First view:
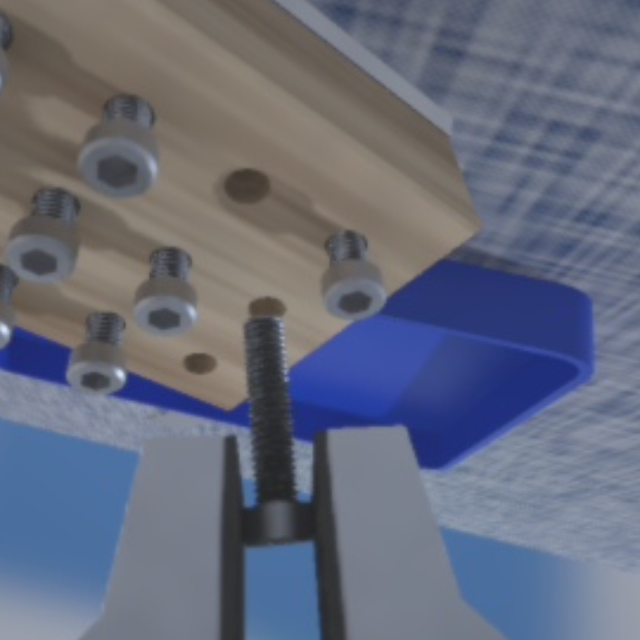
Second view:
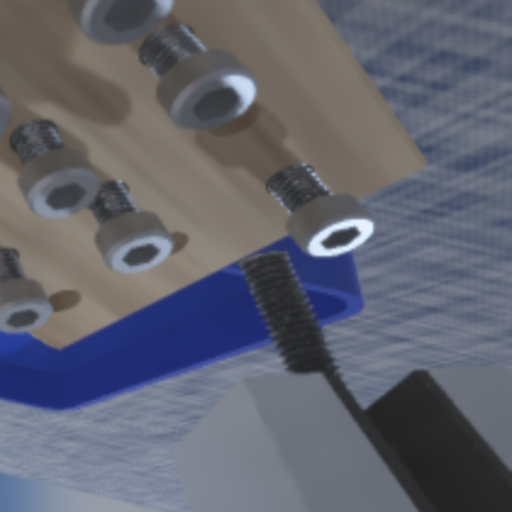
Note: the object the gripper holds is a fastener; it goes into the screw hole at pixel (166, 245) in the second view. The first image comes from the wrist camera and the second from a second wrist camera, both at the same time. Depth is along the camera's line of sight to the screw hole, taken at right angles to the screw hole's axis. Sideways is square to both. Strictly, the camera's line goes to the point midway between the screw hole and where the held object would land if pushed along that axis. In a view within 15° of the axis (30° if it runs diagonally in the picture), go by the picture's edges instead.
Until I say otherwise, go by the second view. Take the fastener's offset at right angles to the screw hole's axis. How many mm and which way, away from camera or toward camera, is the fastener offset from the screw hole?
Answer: 10 mm toward the camera.
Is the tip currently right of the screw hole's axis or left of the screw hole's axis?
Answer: Right
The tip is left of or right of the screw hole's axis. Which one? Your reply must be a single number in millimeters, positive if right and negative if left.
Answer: 8
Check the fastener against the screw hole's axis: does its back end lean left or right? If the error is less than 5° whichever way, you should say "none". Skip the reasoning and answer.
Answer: Left
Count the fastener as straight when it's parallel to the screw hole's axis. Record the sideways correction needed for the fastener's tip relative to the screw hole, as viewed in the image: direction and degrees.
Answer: Left, 11°
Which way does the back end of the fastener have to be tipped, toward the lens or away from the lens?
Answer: Toward the lens
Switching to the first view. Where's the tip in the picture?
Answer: [262, 321]
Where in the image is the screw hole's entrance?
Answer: [266, 309]
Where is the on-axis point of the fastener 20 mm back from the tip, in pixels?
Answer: [277, 505]
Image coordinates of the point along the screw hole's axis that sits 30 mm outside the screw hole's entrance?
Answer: [273, 520]
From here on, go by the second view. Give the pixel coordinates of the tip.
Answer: [261, 257]
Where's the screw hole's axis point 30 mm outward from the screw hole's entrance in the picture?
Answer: [304, 462]
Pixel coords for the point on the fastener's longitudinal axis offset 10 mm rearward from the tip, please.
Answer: [301, 346]
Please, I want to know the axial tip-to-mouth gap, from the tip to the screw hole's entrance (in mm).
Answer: 12 mm
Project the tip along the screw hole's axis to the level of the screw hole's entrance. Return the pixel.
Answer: [204, 181]
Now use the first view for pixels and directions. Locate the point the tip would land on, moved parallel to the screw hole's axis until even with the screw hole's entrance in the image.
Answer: [260, 247]
